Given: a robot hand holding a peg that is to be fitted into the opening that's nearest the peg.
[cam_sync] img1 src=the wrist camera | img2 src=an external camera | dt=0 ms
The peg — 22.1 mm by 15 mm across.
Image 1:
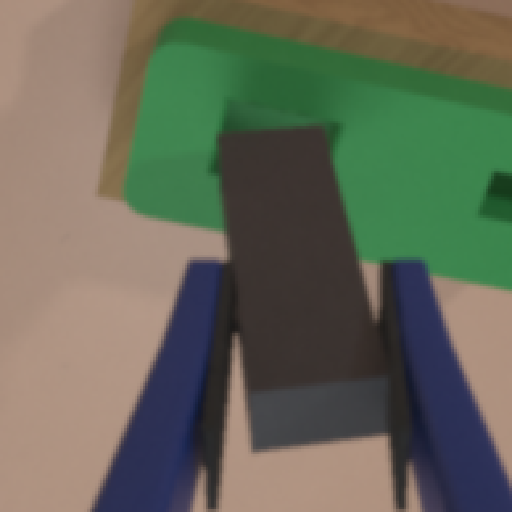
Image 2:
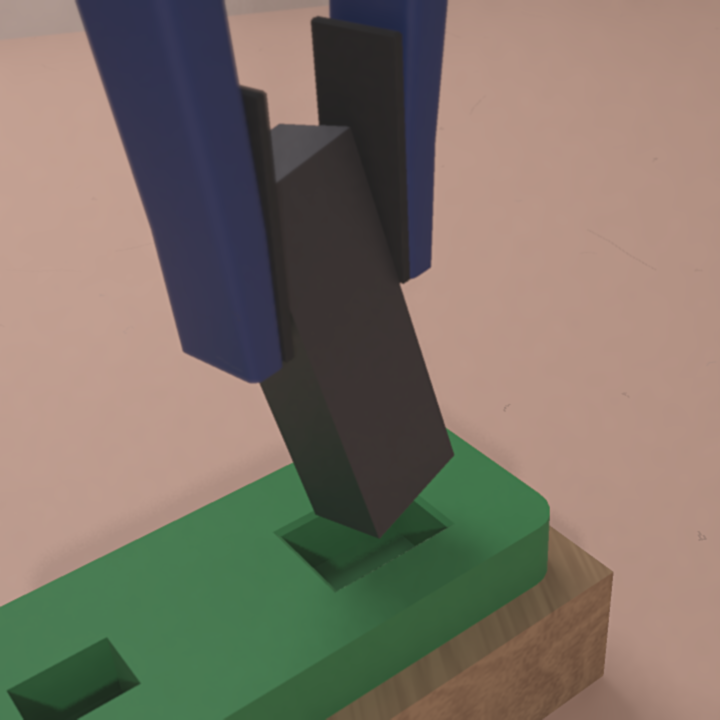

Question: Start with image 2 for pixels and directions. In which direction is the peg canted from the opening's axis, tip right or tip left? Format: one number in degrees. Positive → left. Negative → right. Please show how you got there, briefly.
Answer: Tip at (385, 484)
50 mm back along its center line: (295, 242)
If it were straight, that would be at (370, 229)
The difference has a component of 75.8 px left
At about 6.62 px/mm, that's 75.8 / 6.62 = 11.5 mm
Its back end leans asin(11.5 / 50) = 13° that way, so its tip points right
Answer: -13
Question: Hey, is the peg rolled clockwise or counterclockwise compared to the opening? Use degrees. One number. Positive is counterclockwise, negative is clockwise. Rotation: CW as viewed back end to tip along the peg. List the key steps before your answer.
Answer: Across its tip, its midline runs from (346, 526) to (421, 445)
Matched to the opening, that would run from (336, 521) to (432, 450)
So it's rolled about 14° counterclockwise
Answer: 14
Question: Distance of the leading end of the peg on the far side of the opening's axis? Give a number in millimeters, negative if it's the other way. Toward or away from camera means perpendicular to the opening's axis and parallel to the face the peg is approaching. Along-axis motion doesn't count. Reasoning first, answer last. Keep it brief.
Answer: Image 2: tip at (385, 484), opening at (363, 528)
Image 1: tip at (270, 156), opening at (275, 148)
Let g be the gap along the axis, d the offset away from image 2's camera, and s the offset to the right in image 2
s ≈ 4.4 mm
In image 2 it looks 7.2 mm out along the axis: 0.74 g + 0.67 d - 0.01 s = 7.2
In image 1 it looks -0.9 mm across the axis (right is positive): -0.7 d - 0.71 s = -0.9
Solving: g = 12.7 mm, d = -3.2 mm
Answer: -3.2
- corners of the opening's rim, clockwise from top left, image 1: (228, 101), (340, 126), (320, 193), (211, 170)
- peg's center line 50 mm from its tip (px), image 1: (306, 345)
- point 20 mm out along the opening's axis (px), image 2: (357, 442)
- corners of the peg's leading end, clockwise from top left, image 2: (390, 436), (454, 455), (379, 538), (315, 514)
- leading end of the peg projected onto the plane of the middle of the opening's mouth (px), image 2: (388, 538)
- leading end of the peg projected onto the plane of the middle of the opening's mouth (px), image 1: (272, 127)
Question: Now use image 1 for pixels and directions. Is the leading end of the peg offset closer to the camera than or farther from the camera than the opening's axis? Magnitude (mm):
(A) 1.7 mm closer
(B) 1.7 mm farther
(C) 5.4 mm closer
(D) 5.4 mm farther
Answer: C
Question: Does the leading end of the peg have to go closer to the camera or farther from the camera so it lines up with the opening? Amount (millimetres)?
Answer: farther, 5.4 mm
